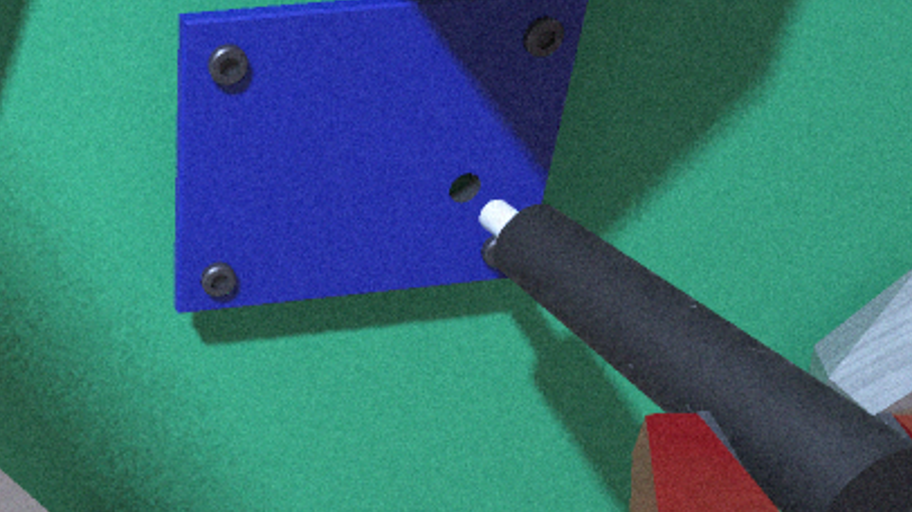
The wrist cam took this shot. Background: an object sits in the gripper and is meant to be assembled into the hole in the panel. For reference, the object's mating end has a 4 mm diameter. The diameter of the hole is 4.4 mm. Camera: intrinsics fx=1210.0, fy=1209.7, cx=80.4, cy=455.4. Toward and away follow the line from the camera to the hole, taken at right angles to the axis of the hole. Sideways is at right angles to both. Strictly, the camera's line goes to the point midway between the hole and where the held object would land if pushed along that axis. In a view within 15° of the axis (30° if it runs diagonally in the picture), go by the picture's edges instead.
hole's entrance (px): (464, 188)
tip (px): (492, 213)
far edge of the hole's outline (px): (473, 197)
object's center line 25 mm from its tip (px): (620, 309)
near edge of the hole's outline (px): (456, 178)
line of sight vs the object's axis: 45.8 degrees
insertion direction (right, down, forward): [-0.14, -0.62, 0.77]
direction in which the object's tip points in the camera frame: [-0.33, -0.58, 0.74]
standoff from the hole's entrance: 9.8 mm
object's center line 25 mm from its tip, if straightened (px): (582, 316)
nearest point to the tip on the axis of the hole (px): (494, 221)
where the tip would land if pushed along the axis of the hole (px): (463, 179)
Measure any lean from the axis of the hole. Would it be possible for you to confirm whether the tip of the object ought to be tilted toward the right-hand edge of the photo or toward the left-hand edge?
It ought to be tilted toward the right-hand edge.
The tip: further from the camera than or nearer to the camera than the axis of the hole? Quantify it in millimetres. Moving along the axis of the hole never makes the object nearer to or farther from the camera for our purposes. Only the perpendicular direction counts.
1.3 mm nearer
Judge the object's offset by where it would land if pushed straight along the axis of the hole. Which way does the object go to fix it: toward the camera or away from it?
Away from the camera, 1.3 mm.
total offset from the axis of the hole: 1.4 mm
